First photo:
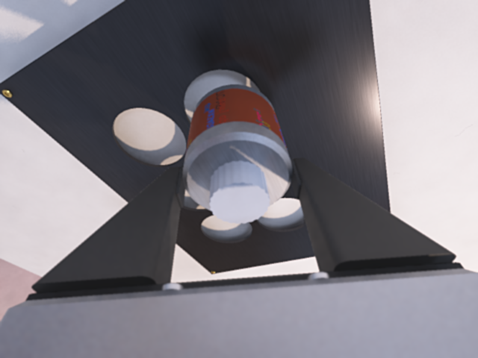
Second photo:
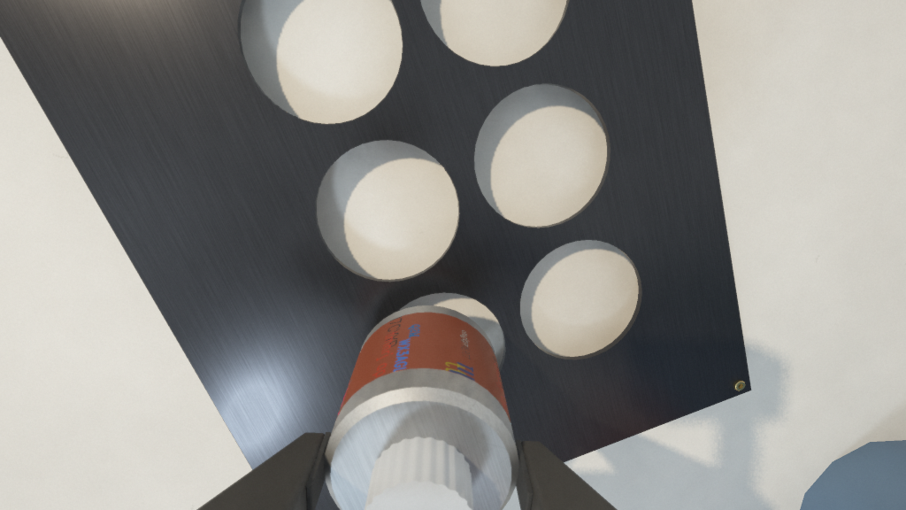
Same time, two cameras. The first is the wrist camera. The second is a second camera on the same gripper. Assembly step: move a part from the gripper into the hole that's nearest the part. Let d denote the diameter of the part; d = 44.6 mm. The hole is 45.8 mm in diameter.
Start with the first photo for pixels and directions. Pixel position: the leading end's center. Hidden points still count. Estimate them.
(234, 123)

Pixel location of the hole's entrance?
(224, 110)

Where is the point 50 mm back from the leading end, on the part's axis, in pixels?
(238, 188)

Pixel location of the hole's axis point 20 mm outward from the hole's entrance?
(220, 130)

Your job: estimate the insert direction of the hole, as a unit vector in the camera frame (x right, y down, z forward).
[0.05, -0.71, 0.71]

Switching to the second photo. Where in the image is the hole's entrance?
(442, 353)

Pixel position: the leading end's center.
(428, 365)

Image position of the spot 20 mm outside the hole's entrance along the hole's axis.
(449, 383)

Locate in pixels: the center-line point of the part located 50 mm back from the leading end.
(420, 489)

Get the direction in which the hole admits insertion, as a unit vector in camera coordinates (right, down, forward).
[-0.13, -0.25, 0.96]

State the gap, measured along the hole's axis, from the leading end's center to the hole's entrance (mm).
11.3 mm

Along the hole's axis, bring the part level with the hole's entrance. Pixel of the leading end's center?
(425, 349)

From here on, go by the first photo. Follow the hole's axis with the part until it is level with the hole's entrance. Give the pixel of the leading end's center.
(235, 112)

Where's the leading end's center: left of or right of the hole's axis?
Right

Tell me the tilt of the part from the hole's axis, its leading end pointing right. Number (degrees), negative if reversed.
-5

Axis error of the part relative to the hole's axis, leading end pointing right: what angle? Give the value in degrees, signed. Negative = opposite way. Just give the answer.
-5

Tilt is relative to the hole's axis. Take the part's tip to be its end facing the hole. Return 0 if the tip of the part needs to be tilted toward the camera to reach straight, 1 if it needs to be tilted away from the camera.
0

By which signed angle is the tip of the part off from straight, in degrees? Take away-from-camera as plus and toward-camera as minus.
+4°
